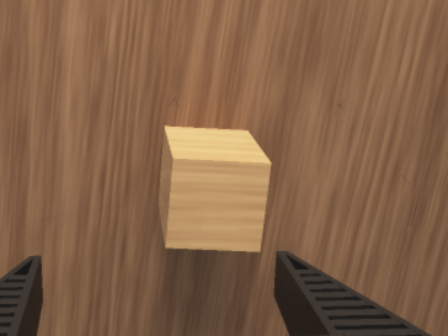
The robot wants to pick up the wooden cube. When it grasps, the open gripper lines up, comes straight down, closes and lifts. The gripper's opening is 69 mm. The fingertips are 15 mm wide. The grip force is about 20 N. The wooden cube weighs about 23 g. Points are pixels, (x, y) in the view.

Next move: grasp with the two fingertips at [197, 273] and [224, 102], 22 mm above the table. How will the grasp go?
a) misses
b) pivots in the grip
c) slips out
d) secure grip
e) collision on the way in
d
